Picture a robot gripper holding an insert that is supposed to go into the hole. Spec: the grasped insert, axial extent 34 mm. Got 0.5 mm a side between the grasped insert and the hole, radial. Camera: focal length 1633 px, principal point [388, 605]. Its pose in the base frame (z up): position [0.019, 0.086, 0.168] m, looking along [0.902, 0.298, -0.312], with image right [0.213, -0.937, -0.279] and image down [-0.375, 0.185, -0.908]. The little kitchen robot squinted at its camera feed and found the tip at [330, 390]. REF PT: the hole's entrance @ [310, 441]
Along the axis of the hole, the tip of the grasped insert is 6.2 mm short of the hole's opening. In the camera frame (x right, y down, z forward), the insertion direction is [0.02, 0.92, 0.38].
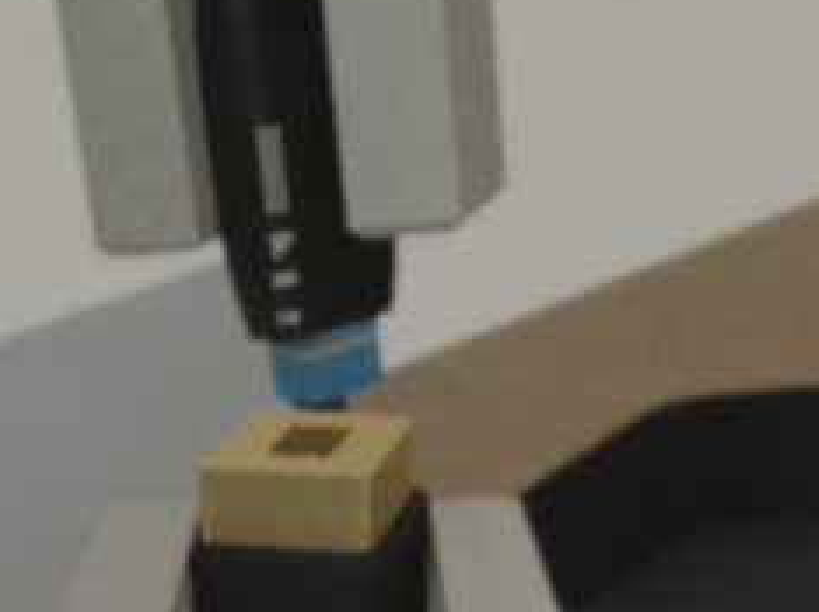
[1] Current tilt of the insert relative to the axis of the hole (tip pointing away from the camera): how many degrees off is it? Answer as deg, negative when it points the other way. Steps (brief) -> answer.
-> If it were straight, the insert would be seen about 75° from end-on
It's seen about 78° from end-on
Its back end leans 78 - 75 = 3° away from the camera, so its tip points toward the camera
=> -3
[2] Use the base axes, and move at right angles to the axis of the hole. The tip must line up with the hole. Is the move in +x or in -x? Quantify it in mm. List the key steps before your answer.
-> Move right ≈ -1.8 mm, along [0.26, -0.93, -0.26]
Move away from the camera ≈ 6.9 mm, along [0.97, 0.25, 0.07]
x: -1.8 × 0.26 + 6.9 × 0.97 = 6.2 mm
=> +x, 6.2 mm
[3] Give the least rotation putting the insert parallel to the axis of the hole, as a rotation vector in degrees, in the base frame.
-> [5, -1, 0]
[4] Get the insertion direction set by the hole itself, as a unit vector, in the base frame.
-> [0.00, 0.27, -0.96]
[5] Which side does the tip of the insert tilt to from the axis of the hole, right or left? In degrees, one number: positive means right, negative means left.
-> 5
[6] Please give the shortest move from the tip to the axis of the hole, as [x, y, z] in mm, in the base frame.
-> [6.2, 3.4, 1.0]
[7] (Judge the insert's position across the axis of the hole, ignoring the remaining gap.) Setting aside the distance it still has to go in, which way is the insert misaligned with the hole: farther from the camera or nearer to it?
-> Nearer
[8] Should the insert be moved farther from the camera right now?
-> Yes
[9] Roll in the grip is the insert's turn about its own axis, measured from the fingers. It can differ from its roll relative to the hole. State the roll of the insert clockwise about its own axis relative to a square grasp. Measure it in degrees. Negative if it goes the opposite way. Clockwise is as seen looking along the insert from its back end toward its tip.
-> 29
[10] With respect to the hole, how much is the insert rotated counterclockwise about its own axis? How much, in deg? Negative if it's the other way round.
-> -29
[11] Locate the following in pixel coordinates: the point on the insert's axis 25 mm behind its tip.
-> [292, 65]
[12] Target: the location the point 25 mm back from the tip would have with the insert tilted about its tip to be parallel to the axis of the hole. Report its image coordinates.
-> [321, 64]
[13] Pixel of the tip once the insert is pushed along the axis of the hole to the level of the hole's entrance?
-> [333, 464]
